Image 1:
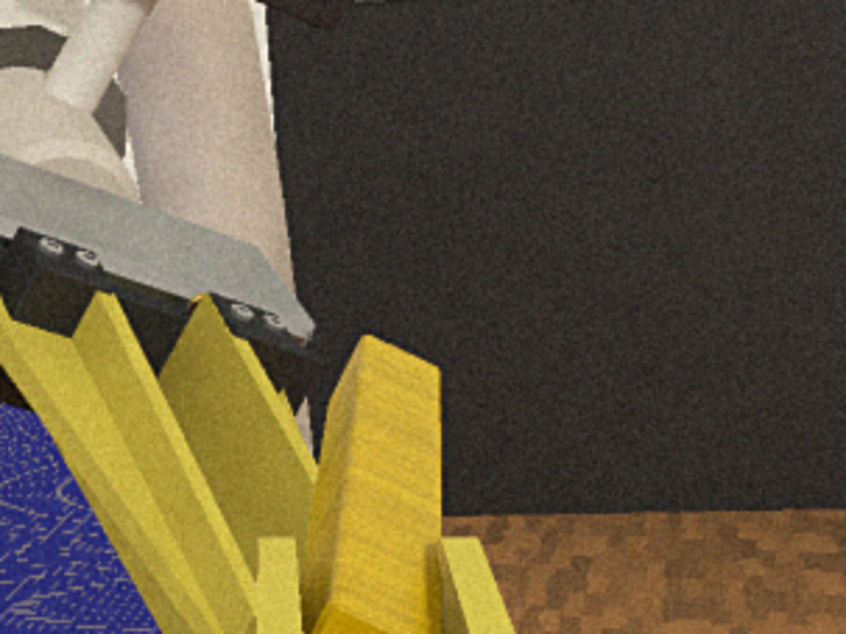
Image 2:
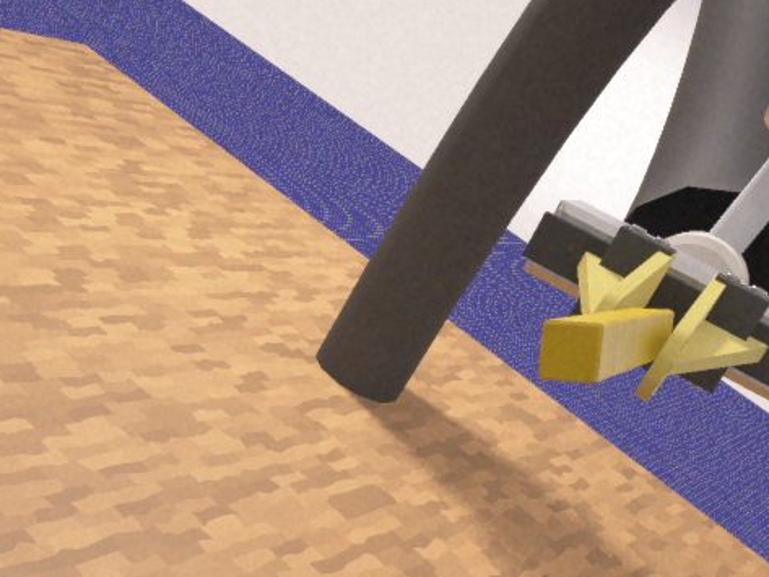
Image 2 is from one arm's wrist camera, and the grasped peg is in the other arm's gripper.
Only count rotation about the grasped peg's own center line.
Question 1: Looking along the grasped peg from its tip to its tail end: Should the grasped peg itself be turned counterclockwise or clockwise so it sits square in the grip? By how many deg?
25° clockwise
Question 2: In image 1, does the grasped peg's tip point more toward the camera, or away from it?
away
